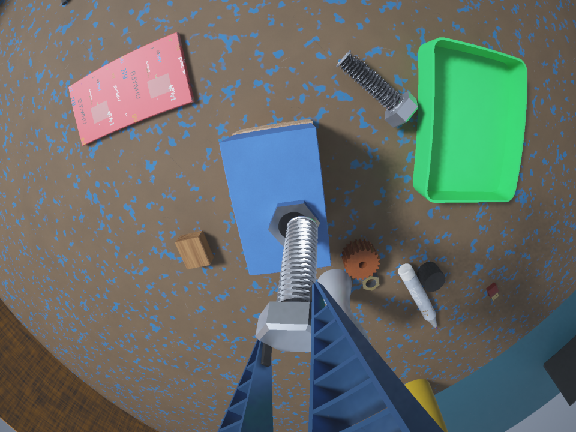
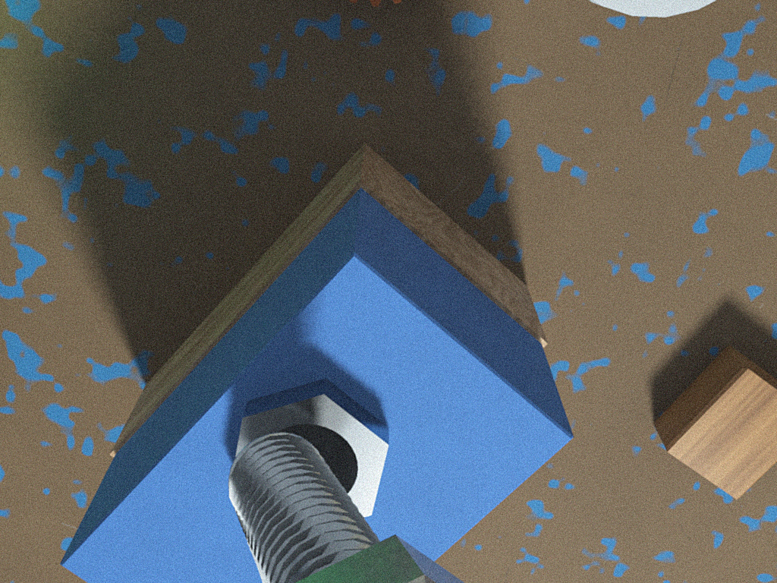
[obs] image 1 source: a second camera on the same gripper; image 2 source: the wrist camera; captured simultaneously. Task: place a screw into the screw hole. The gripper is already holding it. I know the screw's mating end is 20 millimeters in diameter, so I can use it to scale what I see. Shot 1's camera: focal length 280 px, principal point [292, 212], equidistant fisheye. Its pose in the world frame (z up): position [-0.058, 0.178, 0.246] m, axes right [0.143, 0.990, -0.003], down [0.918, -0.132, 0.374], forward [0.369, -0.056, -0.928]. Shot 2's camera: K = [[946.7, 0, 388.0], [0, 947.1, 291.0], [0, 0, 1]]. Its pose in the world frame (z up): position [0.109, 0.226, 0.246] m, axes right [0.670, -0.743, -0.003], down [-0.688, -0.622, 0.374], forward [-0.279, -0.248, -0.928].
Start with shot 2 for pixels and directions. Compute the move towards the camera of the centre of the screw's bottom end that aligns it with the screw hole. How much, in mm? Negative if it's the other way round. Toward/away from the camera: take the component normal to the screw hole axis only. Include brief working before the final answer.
Shot 2: tip at [275, 477], screw hole at [308, 467]
Shot 1: tip at [302, 226], screw hole at [293, 226]
Let g be the gap along the axis, d the offset away from shot 2's camera, and s the offset to the right in shot 2
s ≈ -6.1 mm
In shot 2 it looks 2.7 mm out along the axis: 0.54 g + 0.84 d + 0.02 s = 2.7
In shot 1 it looks 0.2 mm out along the axis: 0.42 g - 0.71 d + 0.57 s = 0.2
Solving: g = 6.9 mm, d = -1.1 mm
Answer: -1.1

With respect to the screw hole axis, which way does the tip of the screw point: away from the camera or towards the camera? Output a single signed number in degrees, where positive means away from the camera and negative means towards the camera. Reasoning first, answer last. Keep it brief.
Tip at [275, 477]
30 mm back along its center line: [312, 546]
If it were straight, that would be at [255, 575]
The difference has a component of 30.5 px towards the camera
At about 4.85 px/mm, that's 30.5 / 4.85 = 6.3 mm
Its tail end leans asin(6.3 / 30) = 12° that way, so its tip points away from the camera
Answer: 12
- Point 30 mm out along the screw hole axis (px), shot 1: [294, 248]
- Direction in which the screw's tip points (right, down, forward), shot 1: [0.09, -0.67, 0.74]
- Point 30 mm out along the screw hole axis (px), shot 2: [294, 560]
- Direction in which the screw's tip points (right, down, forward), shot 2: [-0.32, -0.21, 0.93]
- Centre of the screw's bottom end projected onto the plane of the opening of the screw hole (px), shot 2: [279, 458]
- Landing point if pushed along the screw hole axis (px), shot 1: [302, 222]

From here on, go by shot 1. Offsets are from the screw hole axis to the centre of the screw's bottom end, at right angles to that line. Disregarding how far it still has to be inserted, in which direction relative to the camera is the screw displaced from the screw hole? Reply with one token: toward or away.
toward

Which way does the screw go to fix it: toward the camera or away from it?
Away from the camera, 2.8 mm.
